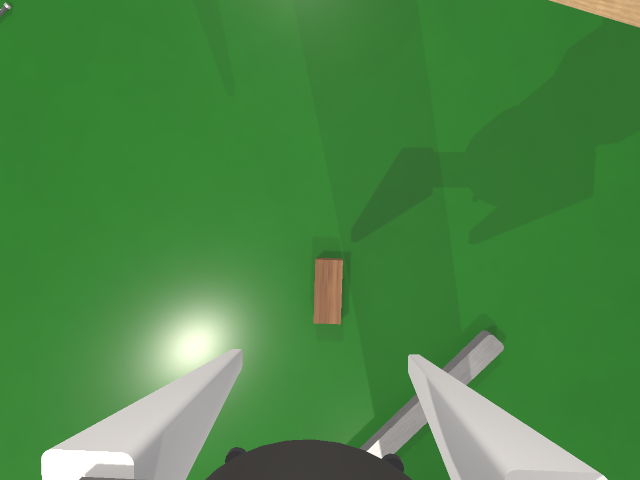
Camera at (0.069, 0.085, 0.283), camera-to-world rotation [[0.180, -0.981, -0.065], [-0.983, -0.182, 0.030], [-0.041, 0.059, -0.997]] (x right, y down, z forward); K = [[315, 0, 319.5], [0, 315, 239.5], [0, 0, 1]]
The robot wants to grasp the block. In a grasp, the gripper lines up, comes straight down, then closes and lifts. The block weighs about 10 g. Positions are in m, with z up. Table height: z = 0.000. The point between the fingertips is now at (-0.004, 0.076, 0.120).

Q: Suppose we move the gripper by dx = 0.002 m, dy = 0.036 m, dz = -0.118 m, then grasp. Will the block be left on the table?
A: Yes.
